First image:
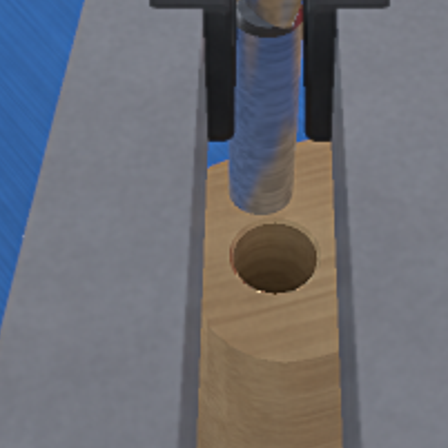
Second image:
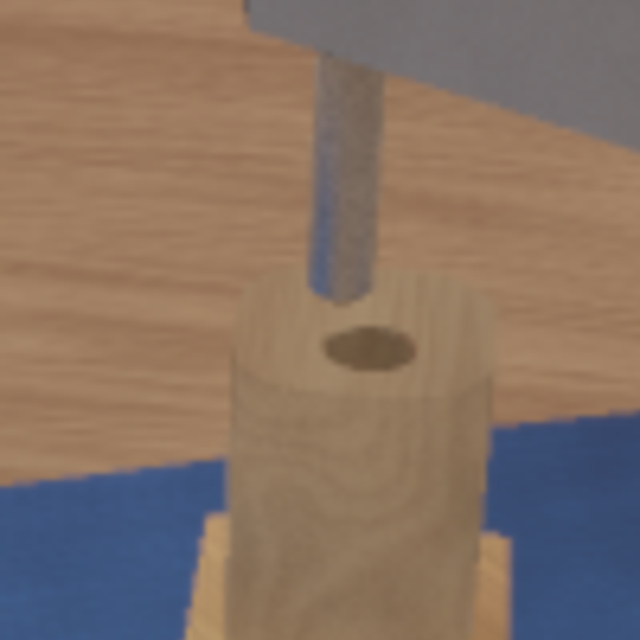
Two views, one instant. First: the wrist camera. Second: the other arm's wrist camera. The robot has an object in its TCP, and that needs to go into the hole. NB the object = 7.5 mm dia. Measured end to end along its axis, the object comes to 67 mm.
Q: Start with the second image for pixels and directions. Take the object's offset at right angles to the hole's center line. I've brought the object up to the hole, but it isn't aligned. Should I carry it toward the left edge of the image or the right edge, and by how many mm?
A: The right edge, 3.6 mm
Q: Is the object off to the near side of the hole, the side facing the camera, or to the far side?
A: near
